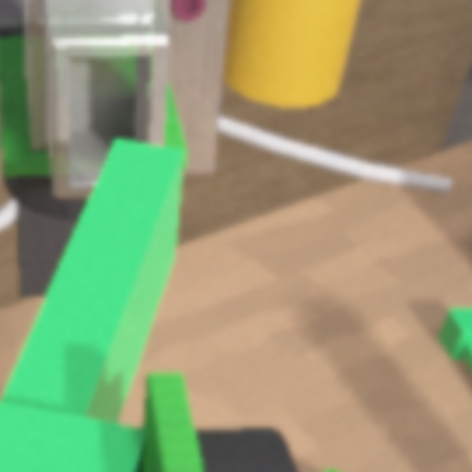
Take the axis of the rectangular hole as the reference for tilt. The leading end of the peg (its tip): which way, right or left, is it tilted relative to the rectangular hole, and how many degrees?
Right, 18°

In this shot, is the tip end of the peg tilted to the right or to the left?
It's tilted to the right.

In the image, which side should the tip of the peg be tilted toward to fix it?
Left

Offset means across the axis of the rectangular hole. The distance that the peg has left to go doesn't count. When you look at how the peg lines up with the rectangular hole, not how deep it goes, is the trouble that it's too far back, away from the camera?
Yes

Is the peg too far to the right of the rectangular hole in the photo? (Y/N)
Y

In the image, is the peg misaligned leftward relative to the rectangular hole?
No

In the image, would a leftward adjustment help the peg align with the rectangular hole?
Yes
